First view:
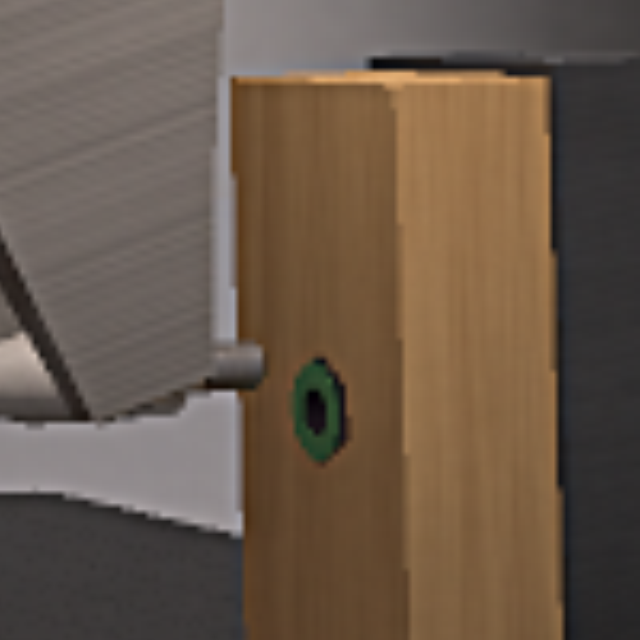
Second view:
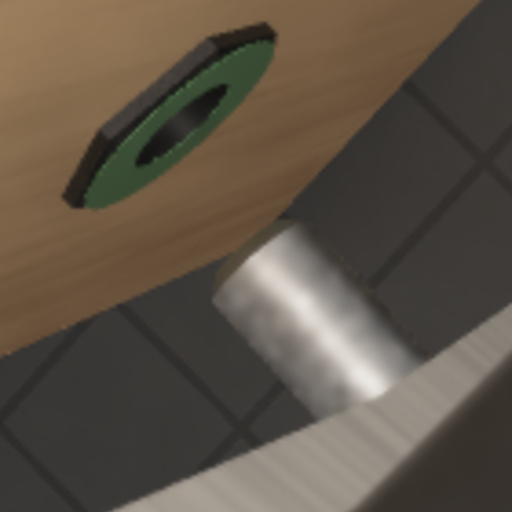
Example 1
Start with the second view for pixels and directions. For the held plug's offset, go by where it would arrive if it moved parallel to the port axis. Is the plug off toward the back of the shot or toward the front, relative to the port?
Toward the front

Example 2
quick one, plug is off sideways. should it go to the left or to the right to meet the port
to the right

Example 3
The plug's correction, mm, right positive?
1.6 mm
